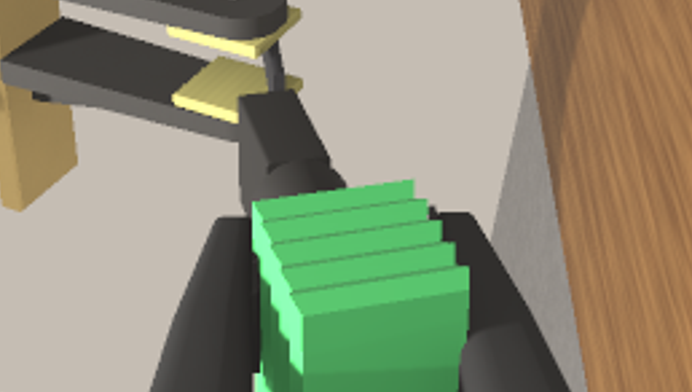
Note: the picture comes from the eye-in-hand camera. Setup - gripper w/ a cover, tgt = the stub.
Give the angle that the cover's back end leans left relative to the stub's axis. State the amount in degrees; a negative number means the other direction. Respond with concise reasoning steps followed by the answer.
Leading end at [266, 145]
50 mm back along its center line: [357, 345]
If it were straight, that would be at [304, 372]
The difference has a component of 56.2 px right
At about 8.07 px/mm, that's 56.2 / 8.07 = 7.0 mm
Its back end leans asin(7.0 / 50) = 8° that way, so its leading end points left
So: -8

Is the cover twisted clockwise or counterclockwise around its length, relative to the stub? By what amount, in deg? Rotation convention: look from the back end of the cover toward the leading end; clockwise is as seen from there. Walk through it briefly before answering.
Across its leading end, its midline runs from [238, 149] to [295, 141]
Matched to the stub, that would run from [238, 150] to [295, 141]
So it's rolled about 2° clockwise
So: clockwise, 2 degrees

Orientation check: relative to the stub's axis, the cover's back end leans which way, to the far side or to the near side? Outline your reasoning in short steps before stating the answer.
If it were straight, the cover would be seen about 35° from end-on
It's seen about 33° from end-on
Its back end leans 35 - 33 = 2° to the near side, so its leading end points to the far side
So: near side

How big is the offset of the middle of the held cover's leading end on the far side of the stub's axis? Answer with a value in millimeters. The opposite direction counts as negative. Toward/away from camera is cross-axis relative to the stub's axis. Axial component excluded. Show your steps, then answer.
Leading end at [266, 145], stub at [280, 102]
Gap along the axis ≈ 16.9 mm
Pushed straight on, it lands at [257, 88]
Its miss has a component of 18.1 px to the near side
Scale that way ≈ 4.99 px/mm
Offset = 18.1 / 4.99 = 3.6 mm
So: -3.6

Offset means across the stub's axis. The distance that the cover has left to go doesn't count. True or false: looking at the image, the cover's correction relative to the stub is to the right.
True

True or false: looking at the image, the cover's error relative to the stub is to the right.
False
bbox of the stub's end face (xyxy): [273, 72, 287, 132]
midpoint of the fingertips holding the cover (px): [343, 246]
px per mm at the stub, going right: 5.9
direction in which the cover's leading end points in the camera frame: [-0.24, -0.40, 0.89]
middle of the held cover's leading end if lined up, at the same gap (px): [291, 160]
